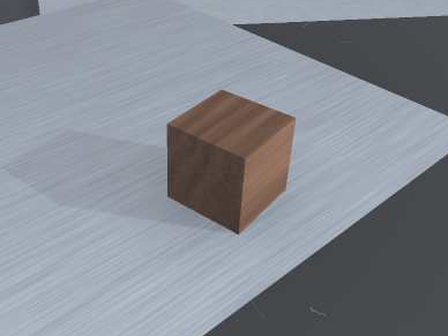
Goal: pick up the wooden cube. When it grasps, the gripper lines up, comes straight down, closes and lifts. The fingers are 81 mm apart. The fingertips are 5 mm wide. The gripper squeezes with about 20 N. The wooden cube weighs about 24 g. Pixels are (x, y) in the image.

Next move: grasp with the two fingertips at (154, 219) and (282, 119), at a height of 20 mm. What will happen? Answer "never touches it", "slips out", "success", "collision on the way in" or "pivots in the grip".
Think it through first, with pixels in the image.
Way in: clear.
The fingers overlap it by 14 mm from their tips.
Width at the pads: 33 mm
Once gripped, the pads press on it head-on.
Weight: about 24 g
Center of mass: (229, 158), 3 mm horizontally from the middle of where it's gripped
The pads can hold that.
Answer: success
